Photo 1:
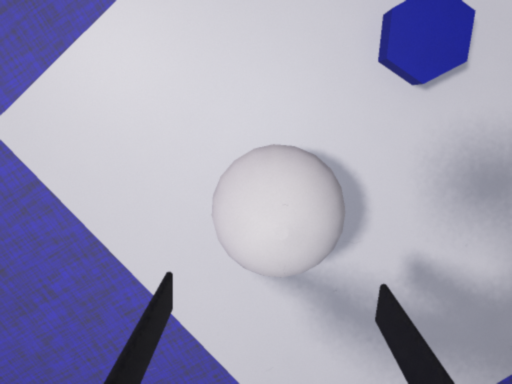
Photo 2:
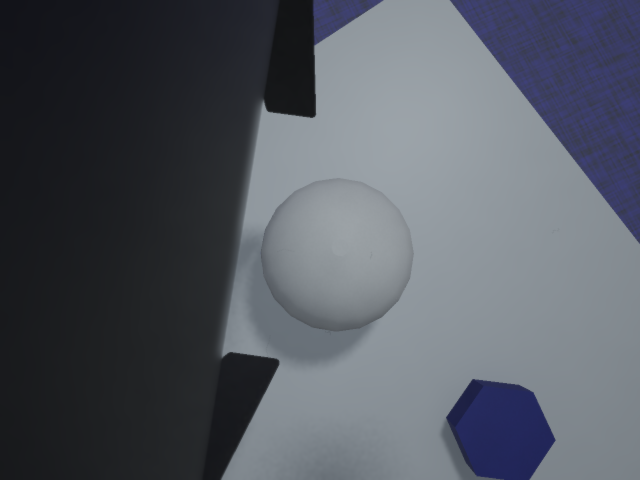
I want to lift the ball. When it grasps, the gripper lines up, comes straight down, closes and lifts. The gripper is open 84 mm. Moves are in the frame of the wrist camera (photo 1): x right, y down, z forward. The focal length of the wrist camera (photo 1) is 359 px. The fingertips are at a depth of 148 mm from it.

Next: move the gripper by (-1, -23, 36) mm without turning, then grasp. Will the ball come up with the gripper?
Yes.

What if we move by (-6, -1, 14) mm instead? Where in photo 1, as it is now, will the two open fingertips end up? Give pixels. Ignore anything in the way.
(167, 281) and (354, 292)

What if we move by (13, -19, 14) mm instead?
(208, 241) and (394, 251)
